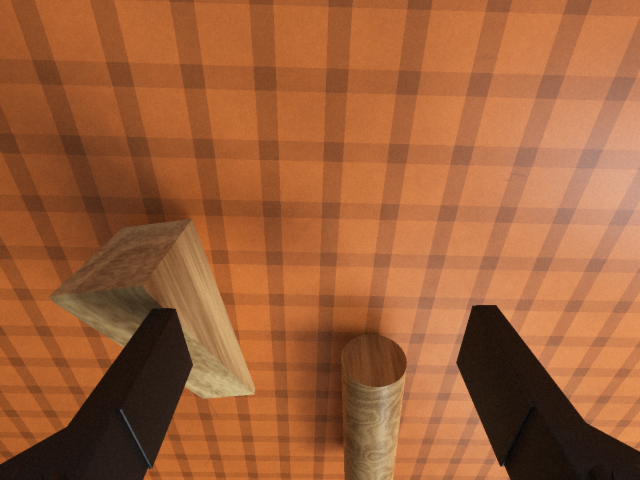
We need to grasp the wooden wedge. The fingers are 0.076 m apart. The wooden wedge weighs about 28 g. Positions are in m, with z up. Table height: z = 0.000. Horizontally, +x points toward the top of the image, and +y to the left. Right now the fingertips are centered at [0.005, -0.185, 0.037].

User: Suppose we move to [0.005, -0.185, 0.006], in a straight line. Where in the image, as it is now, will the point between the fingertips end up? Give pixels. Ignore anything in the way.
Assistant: [323, 270]

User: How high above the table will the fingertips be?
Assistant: 0.006 m

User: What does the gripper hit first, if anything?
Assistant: The wooden wedge

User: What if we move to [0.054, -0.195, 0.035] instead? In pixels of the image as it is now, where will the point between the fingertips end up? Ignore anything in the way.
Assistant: [375, 156]

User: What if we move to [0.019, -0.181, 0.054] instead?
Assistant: [307, 352]

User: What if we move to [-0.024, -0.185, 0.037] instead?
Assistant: [323, 401]
